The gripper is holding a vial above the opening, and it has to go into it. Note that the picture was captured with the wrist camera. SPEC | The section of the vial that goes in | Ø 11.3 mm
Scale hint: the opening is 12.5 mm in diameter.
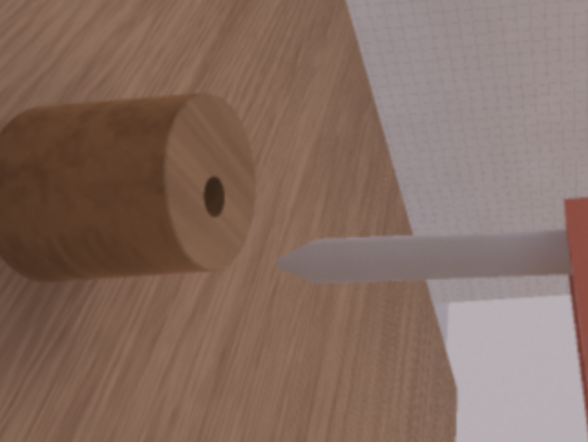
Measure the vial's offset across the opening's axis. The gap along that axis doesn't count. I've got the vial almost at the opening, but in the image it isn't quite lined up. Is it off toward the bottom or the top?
bottom
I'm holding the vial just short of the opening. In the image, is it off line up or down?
down
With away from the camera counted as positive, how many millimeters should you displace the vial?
25.9 mm
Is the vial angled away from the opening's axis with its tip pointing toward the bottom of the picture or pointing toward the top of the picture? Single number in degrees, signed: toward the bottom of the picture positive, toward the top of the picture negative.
-2
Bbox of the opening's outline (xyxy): [203, 176, 224, 217]
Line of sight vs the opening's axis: 63°
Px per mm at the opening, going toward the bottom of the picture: 3.3
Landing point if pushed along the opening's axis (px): [164, 270]
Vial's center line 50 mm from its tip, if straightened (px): [473, 249]
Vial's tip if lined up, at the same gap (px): [312, 189]
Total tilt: 2°
